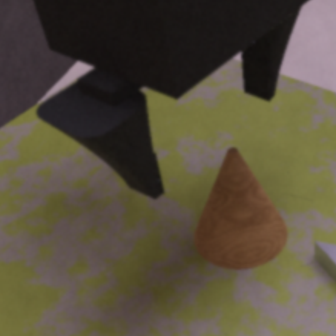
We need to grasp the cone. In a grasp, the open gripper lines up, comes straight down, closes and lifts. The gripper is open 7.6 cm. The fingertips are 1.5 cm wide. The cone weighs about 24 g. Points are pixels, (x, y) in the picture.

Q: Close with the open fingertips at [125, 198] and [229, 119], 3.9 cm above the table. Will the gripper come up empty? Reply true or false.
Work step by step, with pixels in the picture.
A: Way in: clear.
Between the pads: nothing. They close 1.6 cm to the side of it.
Answer: true
